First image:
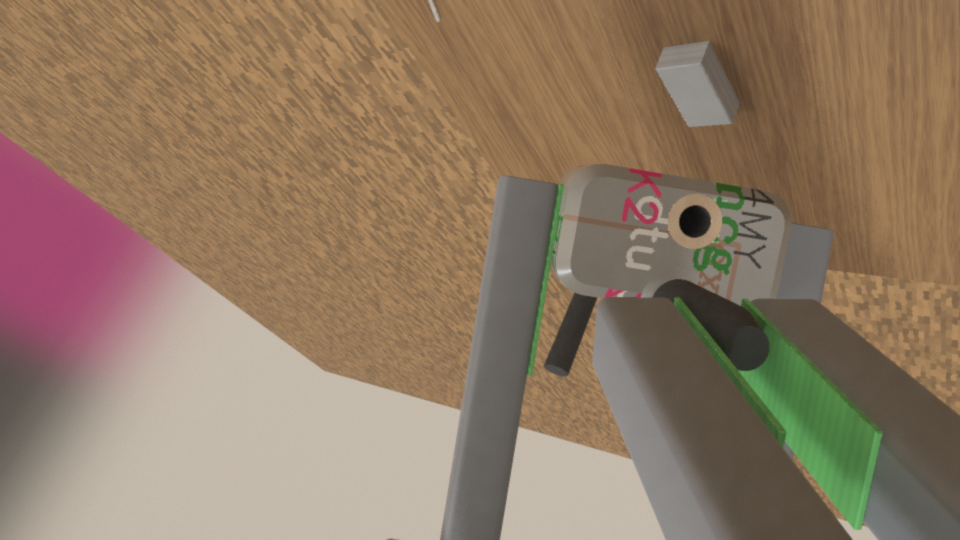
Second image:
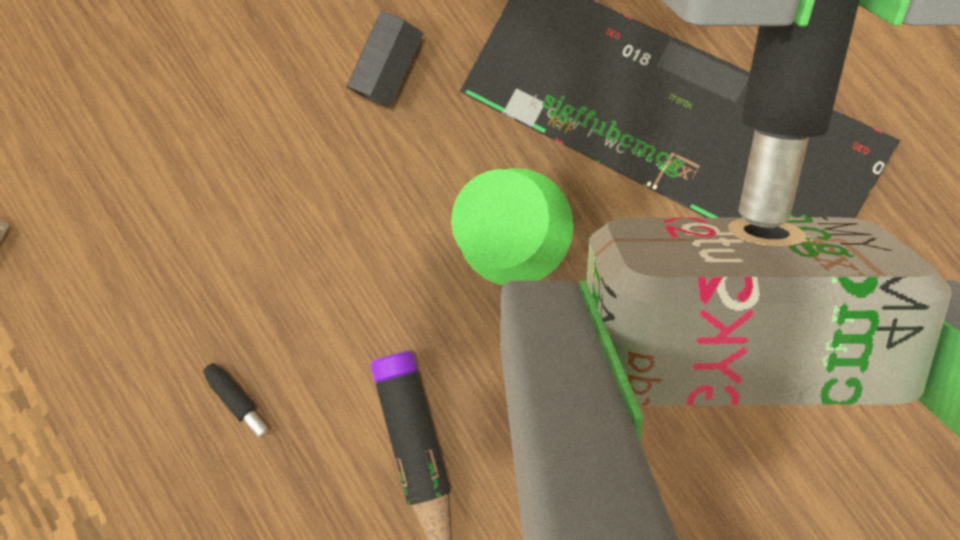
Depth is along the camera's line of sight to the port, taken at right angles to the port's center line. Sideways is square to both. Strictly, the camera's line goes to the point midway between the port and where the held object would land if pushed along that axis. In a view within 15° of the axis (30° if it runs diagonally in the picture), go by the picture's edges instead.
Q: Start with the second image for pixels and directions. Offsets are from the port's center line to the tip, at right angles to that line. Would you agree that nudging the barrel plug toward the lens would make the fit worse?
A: Yes
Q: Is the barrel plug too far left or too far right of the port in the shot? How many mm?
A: Left, 0.6 mm
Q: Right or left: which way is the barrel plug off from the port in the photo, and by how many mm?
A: Left, 0.6 mm
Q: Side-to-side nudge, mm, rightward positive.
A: 0.6 mm
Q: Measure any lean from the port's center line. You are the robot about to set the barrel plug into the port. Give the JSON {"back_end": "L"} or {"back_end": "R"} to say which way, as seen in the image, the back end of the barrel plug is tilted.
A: {"back_end": "R"}
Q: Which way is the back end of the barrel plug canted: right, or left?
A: It's canted right.
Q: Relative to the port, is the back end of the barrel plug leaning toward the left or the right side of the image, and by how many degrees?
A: Toward the right side, 2 degrees
